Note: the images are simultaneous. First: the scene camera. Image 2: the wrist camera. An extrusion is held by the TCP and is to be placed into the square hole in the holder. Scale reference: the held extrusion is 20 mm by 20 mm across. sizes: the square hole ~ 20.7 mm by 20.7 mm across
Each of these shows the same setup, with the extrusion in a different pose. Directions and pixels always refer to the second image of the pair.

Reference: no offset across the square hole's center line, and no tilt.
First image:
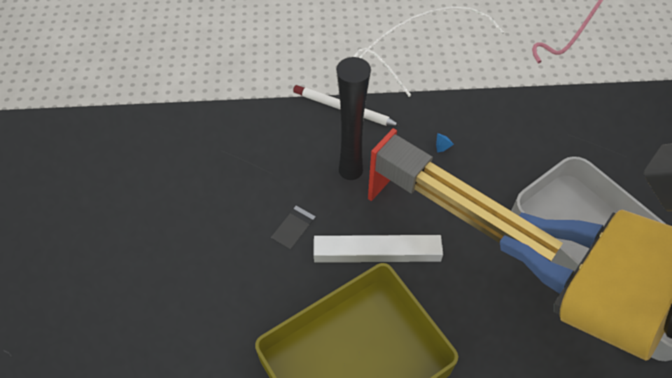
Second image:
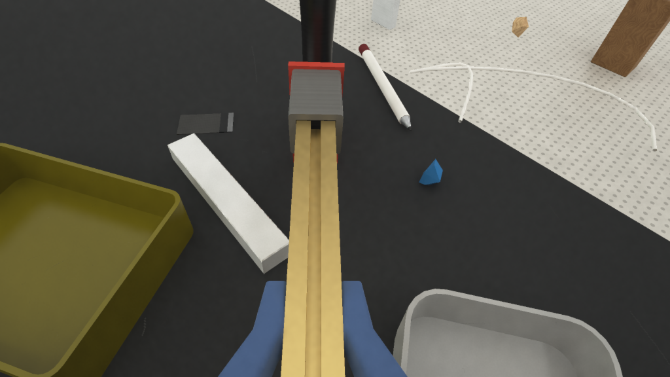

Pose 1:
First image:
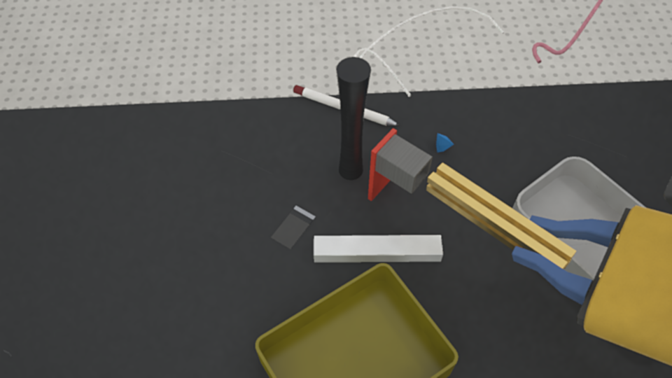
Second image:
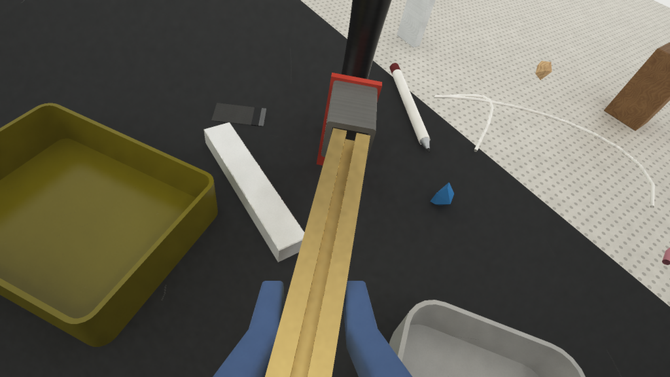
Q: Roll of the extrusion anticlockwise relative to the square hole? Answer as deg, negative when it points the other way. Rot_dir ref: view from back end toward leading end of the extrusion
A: +2

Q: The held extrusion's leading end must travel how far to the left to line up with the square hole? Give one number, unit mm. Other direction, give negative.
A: +0.9

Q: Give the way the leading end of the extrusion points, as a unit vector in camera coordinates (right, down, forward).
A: [0.17, -0.71, 0.69]

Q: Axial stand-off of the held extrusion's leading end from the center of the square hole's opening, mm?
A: 11.8 mm
